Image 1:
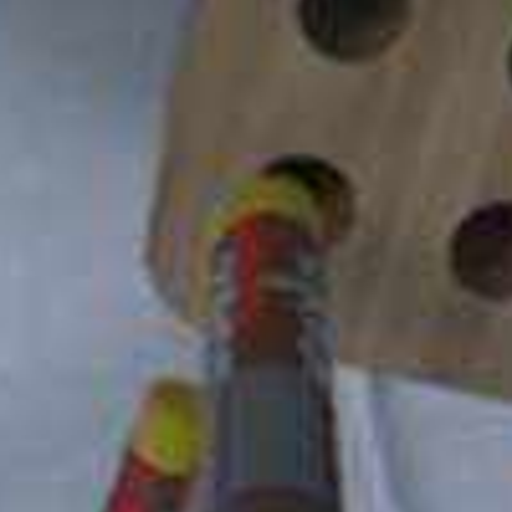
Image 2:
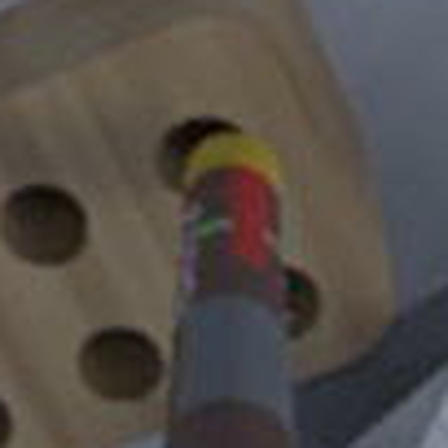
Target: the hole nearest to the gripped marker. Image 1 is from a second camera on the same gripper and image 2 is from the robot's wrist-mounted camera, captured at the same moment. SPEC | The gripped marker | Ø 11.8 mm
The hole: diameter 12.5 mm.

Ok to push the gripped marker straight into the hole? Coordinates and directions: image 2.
Not yet. Move the gripped marker 0.4 cm left and 0.1 cm away from the camera. Then guide it straight in.
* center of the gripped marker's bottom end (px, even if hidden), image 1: (267, 221)
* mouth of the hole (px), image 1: (300, 207)
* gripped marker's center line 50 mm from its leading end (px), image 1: (270, 474)
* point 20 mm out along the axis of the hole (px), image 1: (304, 286)
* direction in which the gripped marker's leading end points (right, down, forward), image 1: [0.00, -0.38, 0.92]
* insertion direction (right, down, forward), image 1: [0.00, -0.38, 0.92]
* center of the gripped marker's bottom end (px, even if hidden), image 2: (232, 172)
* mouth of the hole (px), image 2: (204, 161)
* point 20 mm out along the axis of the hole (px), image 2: (200, 229)
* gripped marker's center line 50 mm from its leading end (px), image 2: (229, 389)
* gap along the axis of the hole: 0.7 cm
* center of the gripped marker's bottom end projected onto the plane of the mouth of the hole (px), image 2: (232, 151)
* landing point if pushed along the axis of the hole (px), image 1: (266, 196)
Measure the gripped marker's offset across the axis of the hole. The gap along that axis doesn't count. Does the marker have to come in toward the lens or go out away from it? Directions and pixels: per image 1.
out
